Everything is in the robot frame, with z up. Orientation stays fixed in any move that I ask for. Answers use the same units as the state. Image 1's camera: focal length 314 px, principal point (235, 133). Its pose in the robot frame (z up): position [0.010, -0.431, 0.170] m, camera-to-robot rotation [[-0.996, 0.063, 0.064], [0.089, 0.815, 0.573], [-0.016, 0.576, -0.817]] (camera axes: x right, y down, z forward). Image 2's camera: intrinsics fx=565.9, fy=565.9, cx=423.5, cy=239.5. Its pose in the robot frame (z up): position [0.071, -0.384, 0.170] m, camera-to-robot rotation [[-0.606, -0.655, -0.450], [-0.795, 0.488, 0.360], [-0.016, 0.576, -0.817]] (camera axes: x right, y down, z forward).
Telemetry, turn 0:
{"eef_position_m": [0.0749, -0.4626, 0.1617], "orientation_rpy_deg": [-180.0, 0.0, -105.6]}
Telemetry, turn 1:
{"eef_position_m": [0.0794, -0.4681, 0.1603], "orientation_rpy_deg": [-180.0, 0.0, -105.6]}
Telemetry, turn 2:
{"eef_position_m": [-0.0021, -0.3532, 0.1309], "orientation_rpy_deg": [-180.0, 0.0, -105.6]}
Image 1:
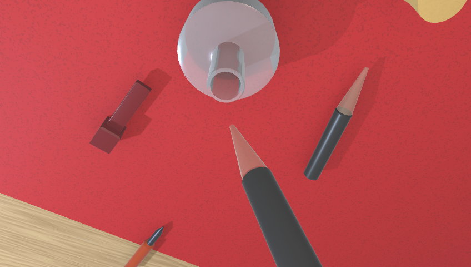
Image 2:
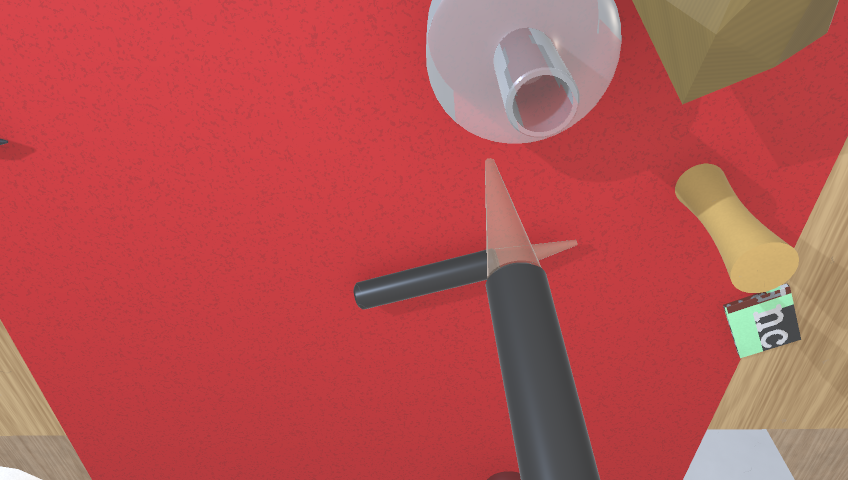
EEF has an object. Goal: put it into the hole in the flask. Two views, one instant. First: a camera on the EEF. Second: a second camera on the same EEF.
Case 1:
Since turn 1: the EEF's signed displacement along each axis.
[-0.0815, 0.1149, -0.0294]

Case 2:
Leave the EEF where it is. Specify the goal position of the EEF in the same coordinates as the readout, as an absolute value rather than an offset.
[-0.0021, -0.3532, 0.1309]
